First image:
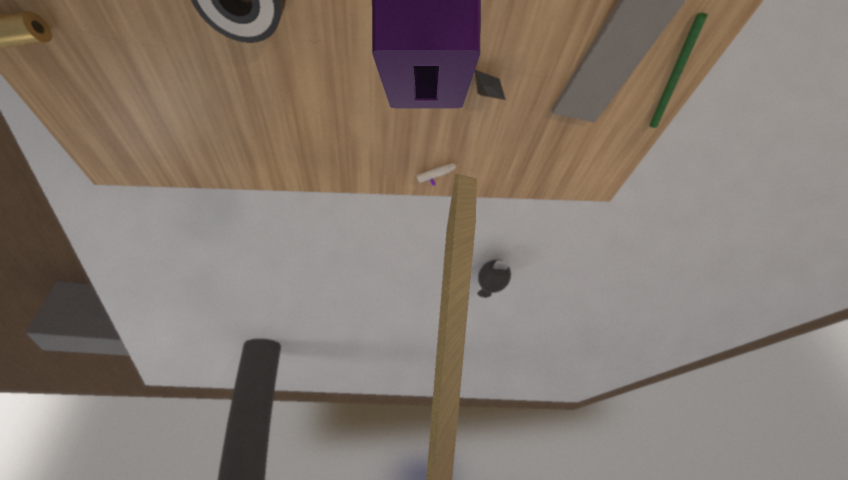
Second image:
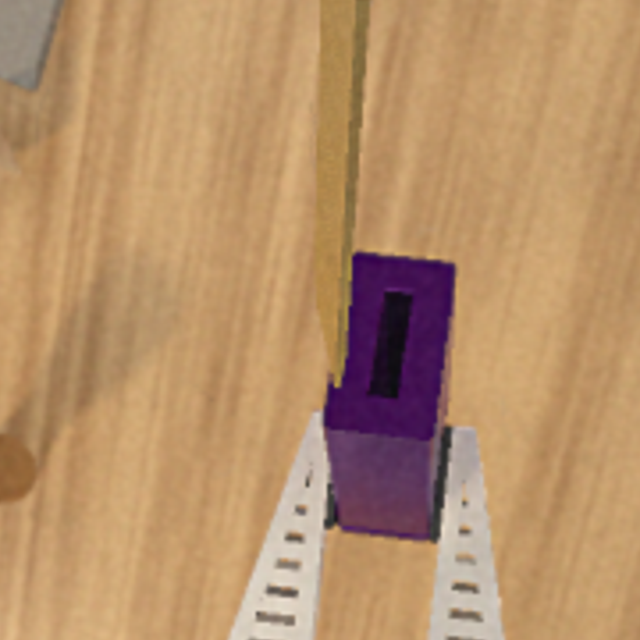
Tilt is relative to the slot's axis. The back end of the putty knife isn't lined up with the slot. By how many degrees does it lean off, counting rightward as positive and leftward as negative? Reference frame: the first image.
-4°
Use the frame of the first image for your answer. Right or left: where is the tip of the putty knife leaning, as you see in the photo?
right
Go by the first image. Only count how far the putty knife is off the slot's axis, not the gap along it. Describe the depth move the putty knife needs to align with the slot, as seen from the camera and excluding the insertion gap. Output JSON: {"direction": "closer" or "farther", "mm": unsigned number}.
{"direction": "farther", "mm": 9.9}
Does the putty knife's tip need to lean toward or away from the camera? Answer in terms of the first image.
It needs to lean away from the camera.
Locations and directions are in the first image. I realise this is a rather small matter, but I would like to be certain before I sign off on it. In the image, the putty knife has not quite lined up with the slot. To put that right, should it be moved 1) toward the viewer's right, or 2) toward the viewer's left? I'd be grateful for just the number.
2
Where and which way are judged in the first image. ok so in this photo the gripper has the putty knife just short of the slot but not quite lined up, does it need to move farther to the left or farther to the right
farther to the left
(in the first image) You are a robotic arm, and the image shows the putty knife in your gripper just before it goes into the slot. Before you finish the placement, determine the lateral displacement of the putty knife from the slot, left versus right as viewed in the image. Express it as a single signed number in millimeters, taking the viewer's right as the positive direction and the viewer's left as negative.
+6.9 mm
